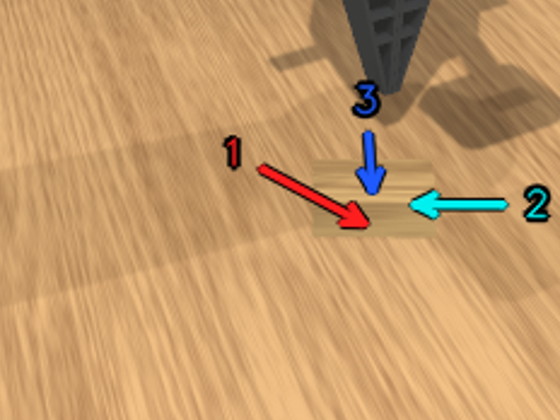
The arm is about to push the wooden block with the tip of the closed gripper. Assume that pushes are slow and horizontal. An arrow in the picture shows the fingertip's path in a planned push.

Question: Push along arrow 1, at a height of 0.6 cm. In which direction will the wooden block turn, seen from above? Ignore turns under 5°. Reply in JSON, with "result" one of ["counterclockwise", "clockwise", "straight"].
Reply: {"result": "counterclockwise"}
